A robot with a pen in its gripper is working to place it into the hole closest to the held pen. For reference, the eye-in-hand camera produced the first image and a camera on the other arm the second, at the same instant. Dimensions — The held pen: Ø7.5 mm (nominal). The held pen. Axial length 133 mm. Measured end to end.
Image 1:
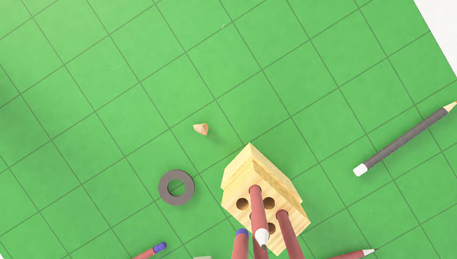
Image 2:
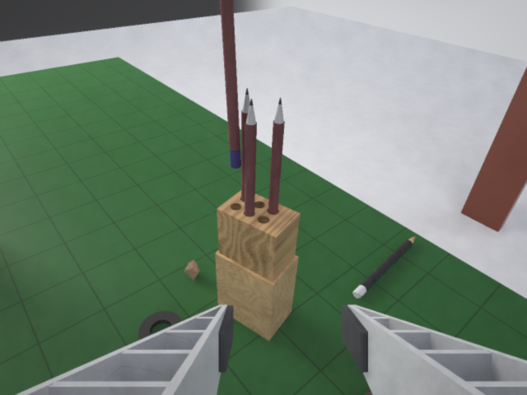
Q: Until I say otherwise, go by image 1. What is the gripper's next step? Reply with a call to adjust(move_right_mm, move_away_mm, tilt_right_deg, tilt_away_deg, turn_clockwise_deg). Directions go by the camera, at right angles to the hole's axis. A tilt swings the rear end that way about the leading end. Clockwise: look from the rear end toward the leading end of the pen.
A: adjust(0.3, -5.1, 2, 10, 0)
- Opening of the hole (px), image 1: [242, 204]
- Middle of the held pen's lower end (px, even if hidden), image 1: [242, 234]
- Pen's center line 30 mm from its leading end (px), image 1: [240, 249]
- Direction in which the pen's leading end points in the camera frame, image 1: [0.05, 0.07, 1.00]
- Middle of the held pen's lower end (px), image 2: [235, 167]
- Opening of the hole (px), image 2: [236, 206]
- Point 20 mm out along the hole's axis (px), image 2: [235, 185]
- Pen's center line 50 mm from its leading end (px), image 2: [231, 93]
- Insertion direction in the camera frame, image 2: [-0.04, 0.80, 0.60]
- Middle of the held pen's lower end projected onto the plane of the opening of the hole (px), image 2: [236, 210]
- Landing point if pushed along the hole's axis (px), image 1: [242, 211]
